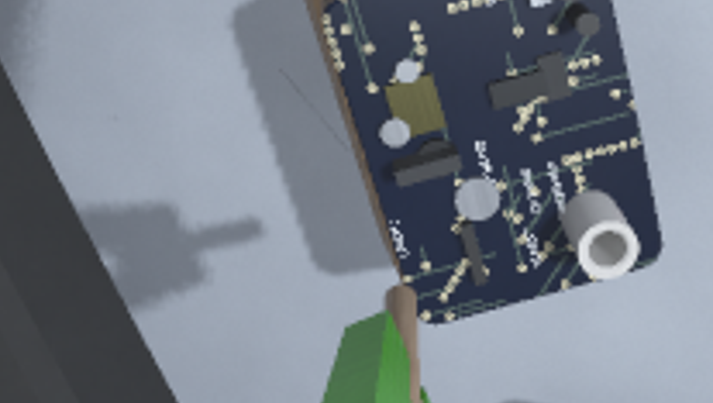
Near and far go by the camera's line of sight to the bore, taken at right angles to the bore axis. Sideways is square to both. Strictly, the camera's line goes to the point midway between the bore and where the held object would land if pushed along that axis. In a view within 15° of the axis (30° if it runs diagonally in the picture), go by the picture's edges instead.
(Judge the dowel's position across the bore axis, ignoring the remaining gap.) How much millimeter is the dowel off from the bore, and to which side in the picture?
31.4 mm to the left
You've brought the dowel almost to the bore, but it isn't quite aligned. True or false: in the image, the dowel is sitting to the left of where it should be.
True
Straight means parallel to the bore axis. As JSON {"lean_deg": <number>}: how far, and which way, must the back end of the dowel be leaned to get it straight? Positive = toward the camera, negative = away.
{"lean_deg": -8}
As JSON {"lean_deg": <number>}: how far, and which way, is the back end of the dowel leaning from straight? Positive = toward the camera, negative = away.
{"lean_deg": 8}
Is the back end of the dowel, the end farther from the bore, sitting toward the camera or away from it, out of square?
Toward the camera
